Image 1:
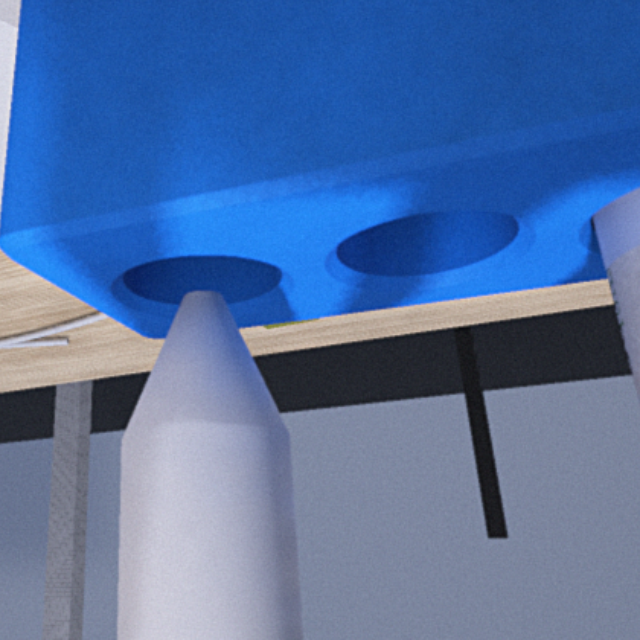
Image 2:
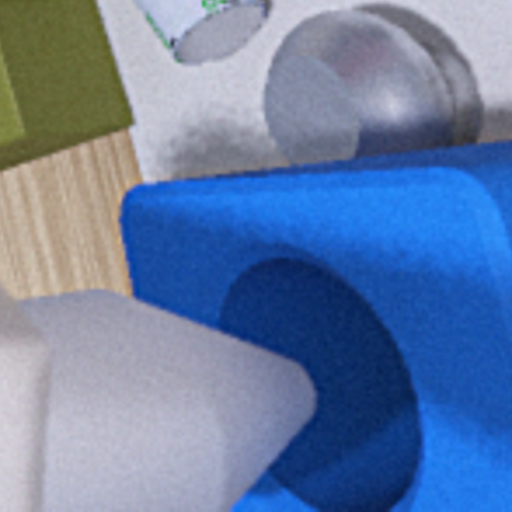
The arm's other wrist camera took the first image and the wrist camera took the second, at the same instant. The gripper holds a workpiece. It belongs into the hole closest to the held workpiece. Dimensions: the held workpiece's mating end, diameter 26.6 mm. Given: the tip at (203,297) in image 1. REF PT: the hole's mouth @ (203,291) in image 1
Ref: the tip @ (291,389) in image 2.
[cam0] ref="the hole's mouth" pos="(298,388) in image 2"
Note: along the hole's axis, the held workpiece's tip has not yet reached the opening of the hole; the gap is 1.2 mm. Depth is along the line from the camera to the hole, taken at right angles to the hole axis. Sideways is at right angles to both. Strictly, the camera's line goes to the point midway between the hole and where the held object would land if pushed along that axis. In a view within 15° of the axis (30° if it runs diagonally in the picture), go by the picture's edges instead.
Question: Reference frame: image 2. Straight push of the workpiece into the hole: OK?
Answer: Yes. It's lined up and straight, so guide it straight in.
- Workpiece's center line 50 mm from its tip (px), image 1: (210,622)
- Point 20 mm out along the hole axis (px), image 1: (205,407)
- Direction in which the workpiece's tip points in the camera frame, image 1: [-0.03, -0.93, 0.36]
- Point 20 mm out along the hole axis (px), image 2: (161,413)
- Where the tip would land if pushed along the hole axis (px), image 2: (298,388)
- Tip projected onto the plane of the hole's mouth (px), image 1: (203,290)
